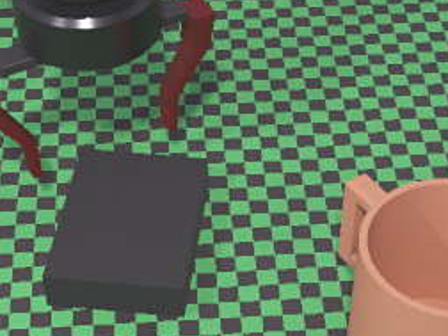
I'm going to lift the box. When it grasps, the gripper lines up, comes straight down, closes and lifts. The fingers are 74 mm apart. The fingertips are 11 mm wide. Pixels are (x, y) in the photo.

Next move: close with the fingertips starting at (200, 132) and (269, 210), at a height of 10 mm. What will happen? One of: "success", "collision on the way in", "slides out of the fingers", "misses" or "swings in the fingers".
misses
